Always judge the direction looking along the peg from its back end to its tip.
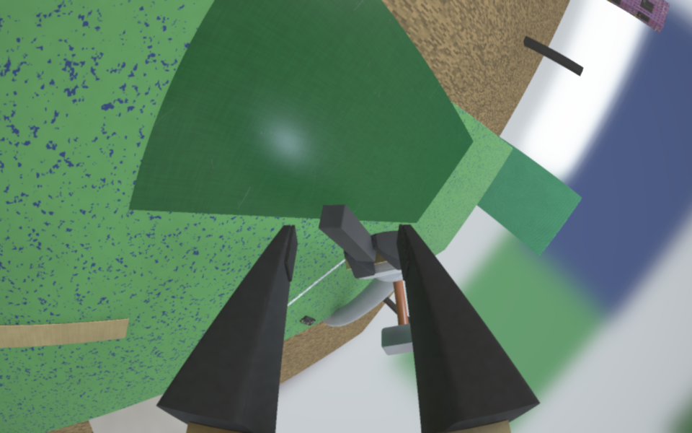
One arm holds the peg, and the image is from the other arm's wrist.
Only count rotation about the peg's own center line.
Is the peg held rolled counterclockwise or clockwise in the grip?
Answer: Counterclockwise
